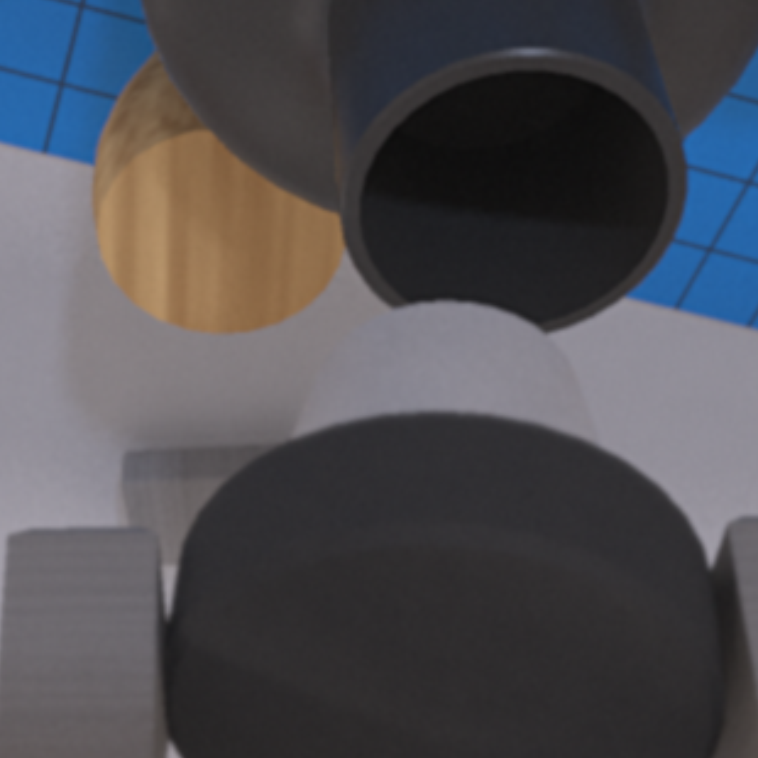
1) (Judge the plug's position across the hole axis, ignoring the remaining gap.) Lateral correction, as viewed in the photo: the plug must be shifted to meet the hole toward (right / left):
Right

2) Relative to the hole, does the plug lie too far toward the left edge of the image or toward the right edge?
It lies too far toward the left edge.

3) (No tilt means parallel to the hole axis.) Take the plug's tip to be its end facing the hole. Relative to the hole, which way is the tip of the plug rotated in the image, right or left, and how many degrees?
Right, 6 degrees

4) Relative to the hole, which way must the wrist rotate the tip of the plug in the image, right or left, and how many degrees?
Left, 6 degrees

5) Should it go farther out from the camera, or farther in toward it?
Farther out from the camera, 2.3 mm.

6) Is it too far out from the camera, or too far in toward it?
Too far in toward the camera, 2.3 mm.
